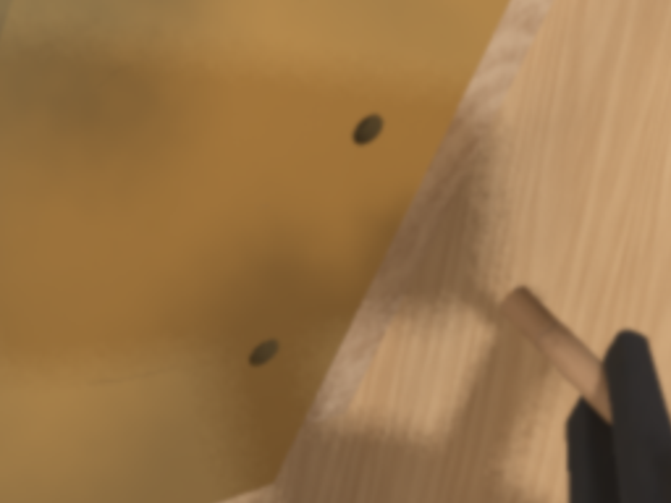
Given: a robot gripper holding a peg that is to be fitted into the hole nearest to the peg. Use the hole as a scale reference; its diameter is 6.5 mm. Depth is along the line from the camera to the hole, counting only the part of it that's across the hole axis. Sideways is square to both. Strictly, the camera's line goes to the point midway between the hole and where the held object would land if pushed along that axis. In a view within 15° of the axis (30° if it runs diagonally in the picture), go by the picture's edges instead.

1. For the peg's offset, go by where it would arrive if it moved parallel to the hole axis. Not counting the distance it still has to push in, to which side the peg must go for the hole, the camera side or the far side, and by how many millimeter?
To the far side, 1.5 mm.
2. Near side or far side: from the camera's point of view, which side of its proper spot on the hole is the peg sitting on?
Near side
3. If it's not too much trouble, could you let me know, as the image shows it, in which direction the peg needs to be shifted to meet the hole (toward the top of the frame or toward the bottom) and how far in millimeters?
Toward the top of the frame, 3.8 mm
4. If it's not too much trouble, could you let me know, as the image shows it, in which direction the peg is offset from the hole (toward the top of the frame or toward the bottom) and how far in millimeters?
Toward the bottom of the frame, 3.8 mm
